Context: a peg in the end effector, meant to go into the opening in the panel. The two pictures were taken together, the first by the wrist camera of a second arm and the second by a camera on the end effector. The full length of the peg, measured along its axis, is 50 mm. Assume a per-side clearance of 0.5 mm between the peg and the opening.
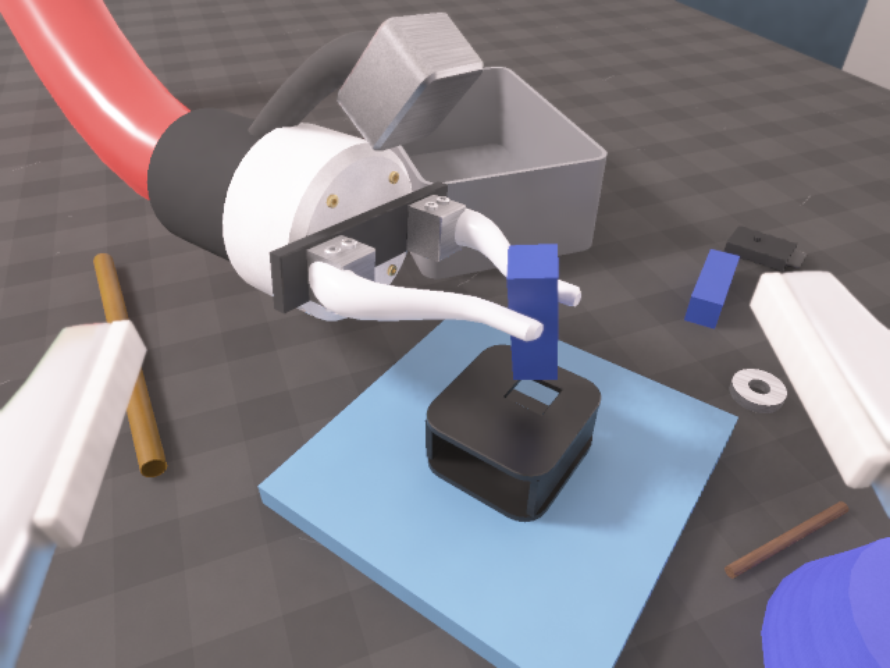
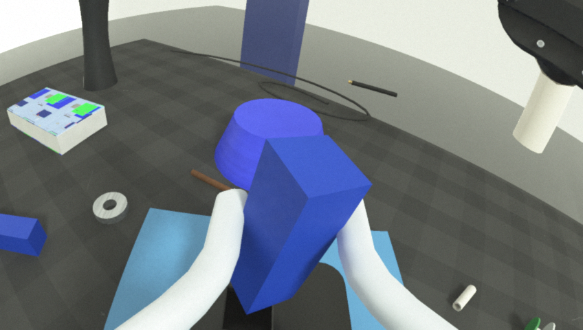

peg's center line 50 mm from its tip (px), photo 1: [532, 261]
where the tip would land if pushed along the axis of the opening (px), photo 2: [255, 308]
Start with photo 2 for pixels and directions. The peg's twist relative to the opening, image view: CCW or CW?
CCW
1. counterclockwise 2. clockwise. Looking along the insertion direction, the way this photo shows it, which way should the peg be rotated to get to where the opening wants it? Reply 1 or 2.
2
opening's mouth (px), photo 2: [248, 309]
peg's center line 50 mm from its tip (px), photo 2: [319, 161]
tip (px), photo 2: [258, 284]
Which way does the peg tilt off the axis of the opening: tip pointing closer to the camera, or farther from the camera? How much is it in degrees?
farther, 1°
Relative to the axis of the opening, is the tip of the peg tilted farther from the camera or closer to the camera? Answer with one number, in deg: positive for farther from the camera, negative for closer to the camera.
1
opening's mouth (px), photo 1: [532, 392]
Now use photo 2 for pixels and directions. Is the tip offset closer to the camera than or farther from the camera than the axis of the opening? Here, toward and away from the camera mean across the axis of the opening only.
farther
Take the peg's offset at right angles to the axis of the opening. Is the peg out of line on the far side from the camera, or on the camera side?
On the far side from the camera, 1 mm.
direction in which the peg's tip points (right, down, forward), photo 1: [0.12, 0.67, 0.73]
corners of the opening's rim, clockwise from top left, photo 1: [525, 371], [562, 388], [541, 414], [503, 395]
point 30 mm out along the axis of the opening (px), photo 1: [540, 333]
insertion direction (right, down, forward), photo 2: [-0.15, 0.80, 0.59]
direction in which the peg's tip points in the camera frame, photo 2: [-0.31, 0.75, 0.58]
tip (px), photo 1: [535, 363]
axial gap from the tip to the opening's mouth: 18 mm
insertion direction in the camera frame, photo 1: [0.00, 0.76, 0.65]
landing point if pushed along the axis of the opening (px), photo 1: [531, 396]
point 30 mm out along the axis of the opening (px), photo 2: [252, 263]
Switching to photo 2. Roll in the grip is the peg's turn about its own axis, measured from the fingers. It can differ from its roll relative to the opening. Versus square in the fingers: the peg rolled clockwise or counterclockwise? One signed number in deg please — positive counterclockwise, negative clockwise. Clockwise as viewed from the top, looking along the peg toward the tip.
30
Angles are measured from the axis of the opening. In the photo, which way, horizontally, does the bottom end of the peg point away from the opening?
Left
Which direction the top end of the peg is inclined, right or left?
It is inclined to the right.
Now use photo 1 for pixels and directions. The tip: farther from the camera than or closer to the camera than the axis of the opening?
closer
